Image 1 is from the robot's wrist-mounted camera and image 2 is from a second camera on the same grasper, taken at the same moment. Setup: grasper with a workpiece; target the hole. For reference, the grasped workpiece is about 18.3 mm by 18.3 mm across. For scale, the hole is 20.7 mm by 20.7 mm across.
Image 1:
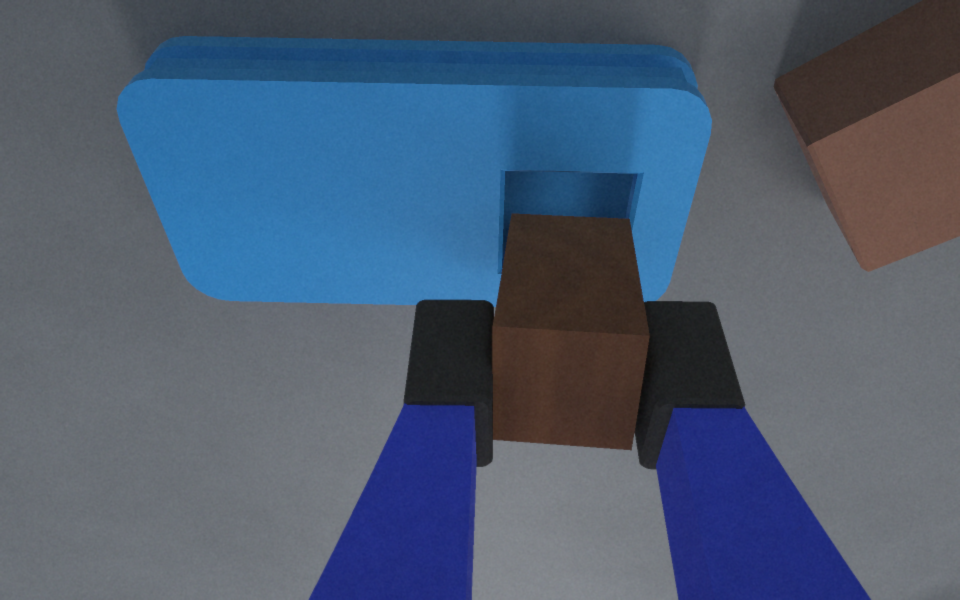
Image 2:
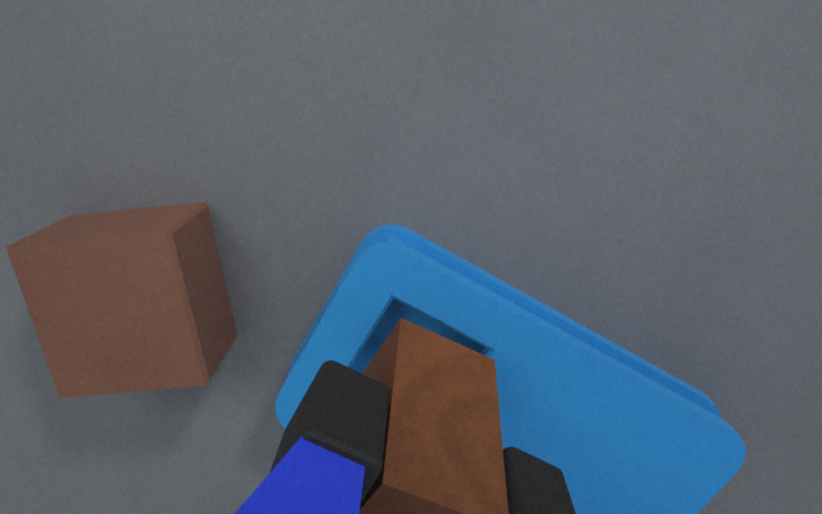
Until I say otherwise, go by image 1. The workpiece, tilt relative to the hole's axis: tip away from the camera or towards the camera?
away

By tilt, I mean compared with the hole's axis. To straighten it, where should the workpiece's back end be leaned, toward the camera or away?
It should be leaned away from the camera.

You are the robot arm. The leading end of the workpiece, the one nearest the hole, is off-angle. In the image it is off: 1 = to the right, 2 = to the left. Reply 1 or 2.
1

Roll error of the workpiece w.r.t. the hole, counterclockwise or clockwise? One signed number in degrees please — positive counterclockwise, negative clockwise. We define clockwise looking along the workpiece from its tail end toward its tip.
1

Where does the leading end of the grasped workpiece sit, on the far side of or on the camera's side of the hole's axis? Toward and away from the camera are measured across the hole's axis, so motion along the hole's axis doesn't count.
far side
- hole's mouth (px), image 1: (565, 226)
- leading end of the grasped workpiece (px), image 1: (566, 267)
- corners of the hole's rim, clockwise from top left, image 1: (505, 173), (638, 176), (619, 273), (501, 271)
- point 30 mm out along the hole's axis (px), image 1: (579, 368)
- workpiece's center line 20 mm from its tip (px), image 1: (565, 338)
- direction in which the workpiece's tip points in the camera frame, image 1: [0.10, -0.53, 0.84]
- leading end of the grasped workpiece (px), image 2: (422, 372)
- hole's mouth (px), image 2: (414, 368)
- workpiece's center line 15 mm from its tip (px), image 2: (418, 442)
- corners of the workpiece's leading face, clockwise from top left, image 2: (400, 317), (494, 359), (441, 421), (354, 385)
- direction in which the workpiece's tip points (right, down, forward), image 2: [0.05, -0.54, 0.84]
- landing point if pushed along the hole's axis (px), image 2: (422, 355)
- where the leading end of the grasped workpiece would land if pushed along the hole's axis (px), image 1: (564, 242)

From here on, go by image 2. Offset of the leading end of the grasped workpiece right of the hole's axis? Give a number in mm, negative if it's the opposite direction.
1.6

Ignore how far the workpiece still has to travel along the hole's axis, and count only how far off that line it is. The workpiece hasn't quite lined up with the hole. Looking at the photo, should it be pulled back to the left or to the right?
It should be pulled back to the left.
